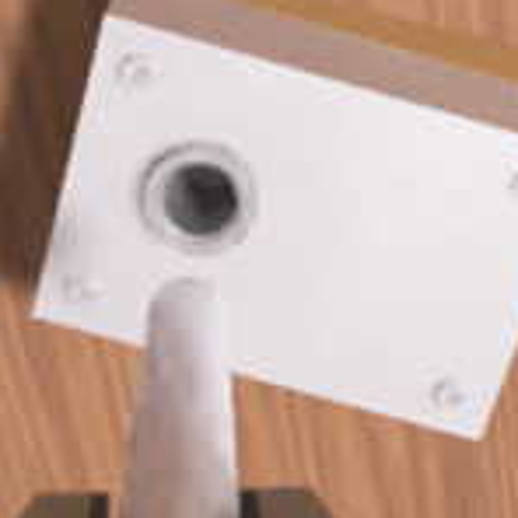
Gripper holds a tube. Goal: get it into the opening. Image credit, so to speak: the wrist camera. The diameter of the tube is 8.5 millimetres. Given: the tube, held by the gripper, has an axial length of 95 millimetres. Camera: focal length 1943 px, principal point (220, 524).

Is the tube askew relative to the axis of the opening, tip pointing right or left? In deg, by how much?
left, 2°
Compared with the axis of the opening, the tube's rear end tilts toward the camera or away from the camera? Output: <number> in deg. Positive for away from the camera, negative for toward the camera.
-15
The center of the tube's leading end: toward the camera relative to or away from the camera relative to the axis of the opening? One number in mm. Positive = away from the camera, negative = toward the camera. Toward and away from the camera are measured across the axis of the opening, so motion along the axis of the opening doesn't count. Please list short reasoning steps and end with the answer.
Tip at (187, 314), opening at (199, 203)
Gap along the axis ≈ 32.9 mm
Pushed straight in, it lands at (212, 202)
Its miss has a component of 3.9 px toward the camera
Scale that way ≈ 7.67 px/mm
Offset = 3.9 / 7.67 = 0.5 mm
Answer: -0.5
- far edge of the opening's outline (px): (191, 237)
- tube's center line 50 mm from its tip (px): (182, 425)
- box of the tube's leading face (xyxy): [148, 275, 226, 353]
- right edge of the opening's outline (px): (235, 211)
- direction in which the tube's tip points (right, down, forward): [-0.01, -0.29, 0.96]
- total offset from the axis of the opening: 1.6 mm
